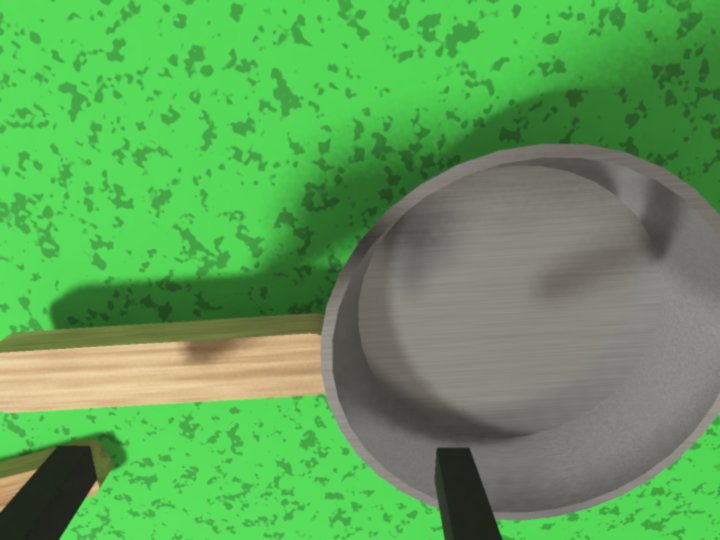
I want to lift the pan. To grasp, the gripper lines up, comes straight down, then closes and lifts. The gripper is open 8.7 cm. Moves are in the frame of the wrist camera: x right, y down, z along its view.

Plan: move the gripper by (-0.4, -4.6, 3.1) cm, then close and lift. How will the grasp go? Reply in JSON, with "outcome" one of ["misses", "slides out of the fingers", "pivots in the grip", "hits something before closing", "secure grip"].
{"outcome": "pivots in the grip"}

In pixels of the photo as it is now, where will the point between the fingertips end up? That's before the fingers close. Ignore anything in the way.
(268, 280)

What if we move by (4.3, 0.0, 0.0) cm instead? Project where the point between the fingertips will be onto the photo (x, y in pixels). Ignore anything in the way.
(431, 464)

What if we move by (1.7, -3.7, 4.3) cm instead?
(338, 308)

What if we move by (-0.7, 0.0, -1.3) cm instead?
(225, 483)

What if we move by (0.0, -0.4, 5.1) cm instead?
(290, 401)

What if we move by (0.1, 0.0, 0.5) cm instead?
(273, 457)

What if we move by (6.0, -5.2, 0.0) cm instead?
(498, 261)

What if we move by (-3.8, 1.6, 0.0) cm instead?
(116, 528)
